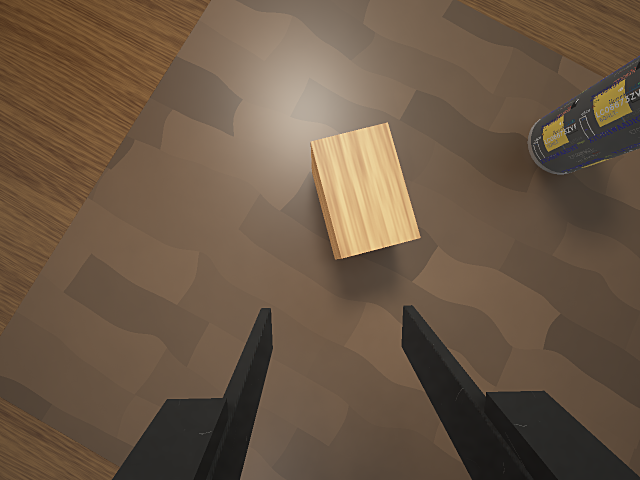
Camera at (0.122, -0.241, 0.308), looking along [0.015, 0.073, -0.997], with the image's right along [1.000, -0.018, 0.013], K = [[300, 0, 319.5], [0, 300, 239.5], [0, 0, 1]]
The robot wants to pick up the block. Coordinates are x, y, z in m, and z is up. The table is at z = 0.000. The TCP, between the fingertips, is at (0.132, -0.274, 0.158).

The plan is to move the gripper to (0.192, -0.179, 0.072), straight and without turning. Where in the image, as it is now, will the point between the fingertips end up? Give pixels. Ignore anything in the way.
(402, 183)

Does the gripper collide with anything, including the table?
Yes

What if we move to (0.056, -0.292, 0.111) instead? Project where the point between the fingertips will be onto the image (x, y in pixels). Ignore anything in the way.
(215, 343)

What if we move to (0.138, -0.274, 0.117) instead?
(342, 313)
